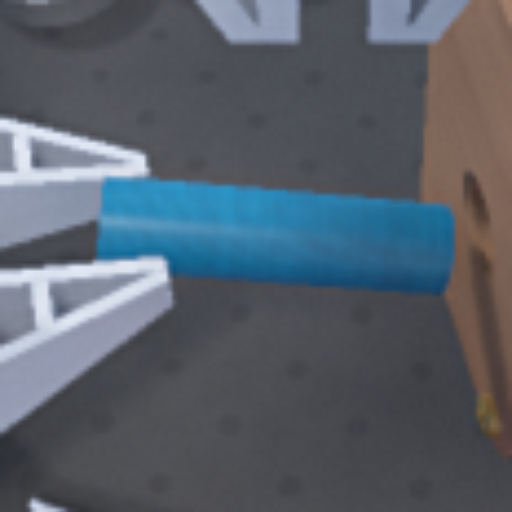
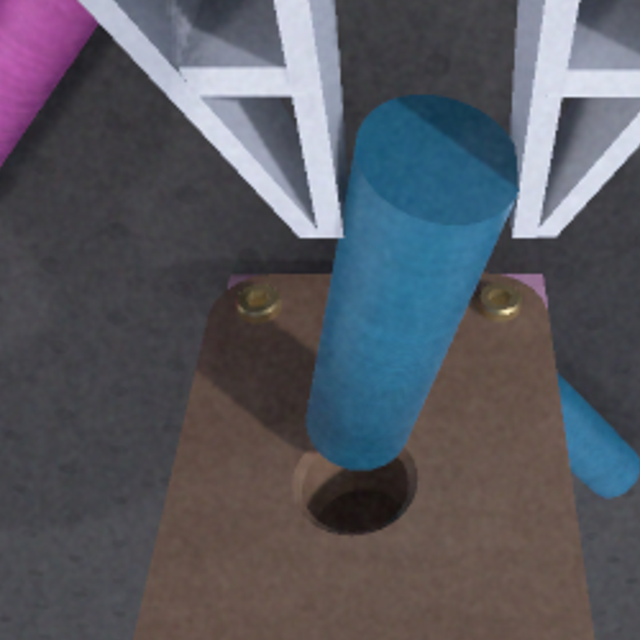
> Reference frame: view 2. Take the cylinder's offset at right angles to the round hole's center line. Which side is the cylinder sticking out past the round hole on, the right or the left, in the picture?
right
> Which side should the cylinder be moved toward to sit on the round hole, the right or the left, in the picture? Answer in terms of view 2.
left
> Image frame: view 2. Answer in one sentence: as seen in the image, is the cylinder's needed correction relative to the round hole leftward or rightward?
Its needed correction is leftward.
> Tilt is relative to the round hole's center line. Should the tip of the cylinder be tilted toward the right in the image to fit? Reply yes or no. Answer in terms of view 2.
yes
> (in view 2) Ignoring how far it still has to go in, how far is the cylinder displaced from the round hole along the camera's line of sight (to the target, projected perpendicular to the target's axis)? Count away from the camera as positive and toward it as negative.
+4 mm
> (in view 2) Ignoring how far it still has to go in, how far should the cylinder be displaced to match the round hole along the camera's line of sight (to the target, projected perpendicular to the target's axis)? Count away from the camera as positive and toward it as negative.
-4 mm
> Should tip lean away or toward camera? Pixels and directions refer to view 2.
toward
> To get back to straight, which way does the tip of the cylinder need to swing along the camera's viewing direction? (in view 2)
Toward the camera
